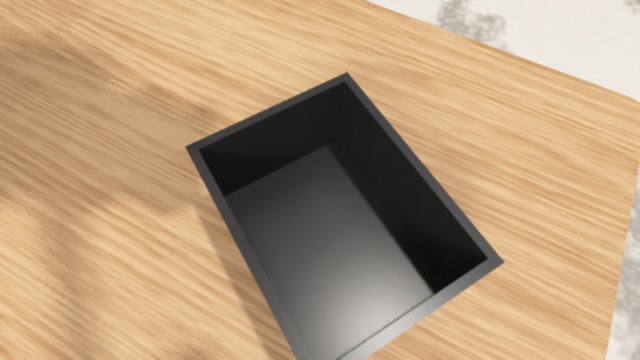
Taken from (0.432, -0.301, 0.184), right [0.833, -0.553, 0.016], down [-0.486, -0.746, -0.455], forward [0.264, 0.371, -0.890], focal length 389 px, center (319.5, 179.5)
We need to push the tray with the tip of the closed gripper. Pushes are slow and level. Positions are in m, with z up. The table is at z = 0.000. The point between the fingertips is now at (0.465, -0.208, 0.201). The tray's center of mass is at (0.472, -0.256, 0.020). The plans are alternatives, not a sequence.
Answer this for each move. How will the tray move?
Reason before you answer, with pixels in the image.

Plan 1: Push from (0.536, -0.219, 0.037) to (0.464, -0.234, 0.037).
Center of mass: (330, 228)
Path: (399, 87) to (289, 183)
Looking along the push, its line passes 0.022 m right of the center of mass.
Pushing on the right turns it counterclockwise.
Answer: It slides, and turns counterclockwise by about 35° (seen from above).

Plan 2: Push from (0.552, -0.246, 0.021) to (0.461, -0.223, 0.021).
Center of mass: (330, 228)
Path: (450, 130) to (272, 183)
Looking along the push, its line passes 0.029 m right of the center of mass.
Pushing on the right turns it counterclockwise.
Answer: It slides, and turns counterclockwise by about 50° (seen from above).

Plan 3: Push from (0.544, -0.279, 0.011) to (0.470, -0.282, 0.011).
Center of mass: (330, 228)
Path: (478, 196) to (360, 285)
Looking along the push, its line passes 0.026 m left of the center of mass.
Pushing on the left turns it clockwise.
Answer: It slides, and turns clockwise by about 20° (seen from above).

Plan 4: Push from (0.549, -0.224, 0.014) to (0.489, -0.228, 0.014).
Center of mass: (330, 228)
Path: (415, 112) to (328, 170)
Looking along the push, its line passes 0.026 m right of the center of mass.
Pushing on the right turns it counterclockwise.
Answer: It slides, and turns counterclockwise by about 25° (seen from above).
